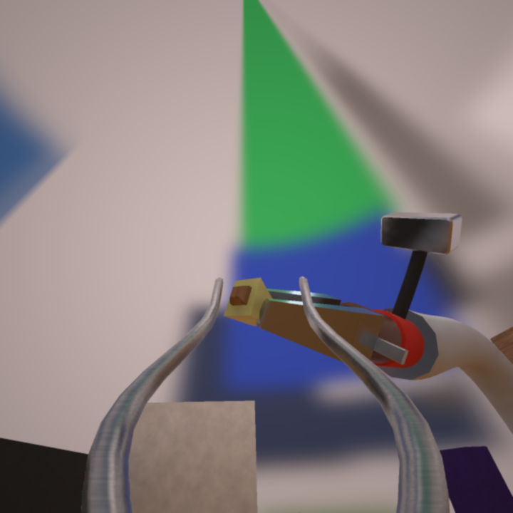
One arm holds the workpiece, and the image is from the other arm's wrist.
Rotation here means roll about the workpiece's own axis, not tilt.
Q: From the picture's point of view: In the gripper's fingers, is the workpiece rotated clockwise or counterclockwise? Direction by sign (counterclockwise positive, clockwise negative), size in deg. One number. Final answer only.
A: 27
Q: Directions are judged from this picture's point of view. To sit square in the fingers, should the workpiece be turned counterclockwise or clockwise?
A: clockwise
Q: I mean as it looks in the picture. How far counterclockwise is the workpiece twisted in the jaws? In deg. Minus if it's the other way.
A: 27
